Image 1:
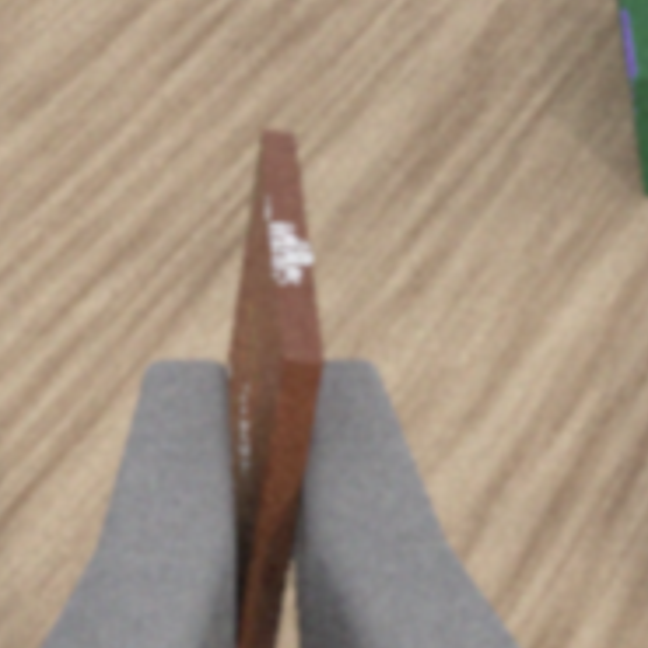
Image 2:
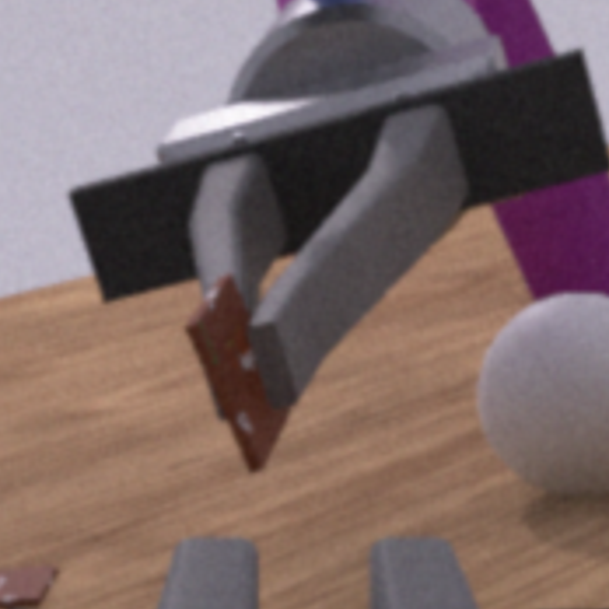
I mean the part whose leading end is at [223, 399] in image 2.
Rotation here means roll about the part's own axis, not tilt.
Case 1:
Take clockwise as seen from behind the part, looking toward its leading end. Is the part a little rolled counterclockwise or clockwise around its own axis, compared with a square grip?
Clockwise
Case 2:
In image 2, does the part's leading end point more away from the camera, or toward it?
Toward
